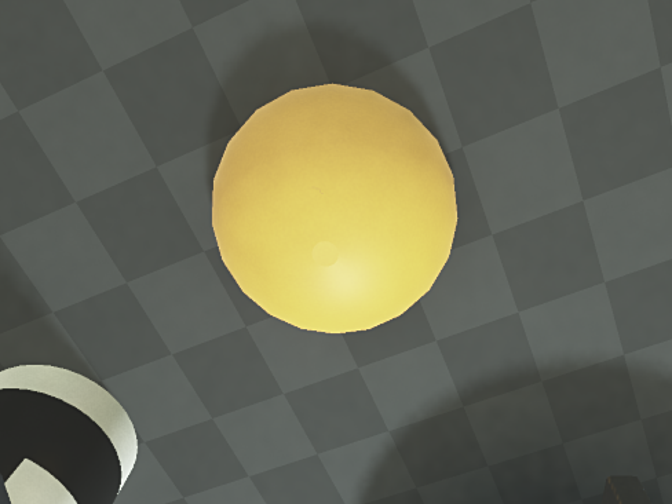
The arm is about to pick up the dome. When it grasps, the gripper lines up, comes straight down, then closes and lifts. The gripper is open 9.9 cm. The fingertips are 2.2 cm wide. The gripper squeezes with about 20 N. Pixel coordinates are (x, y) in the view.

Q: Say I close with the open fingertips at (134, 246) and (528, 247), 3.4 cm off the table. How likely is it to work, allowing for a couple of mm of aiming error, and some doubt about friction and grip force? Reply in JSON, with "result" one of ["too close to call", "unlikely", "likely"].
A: {"result": "unlikely"}
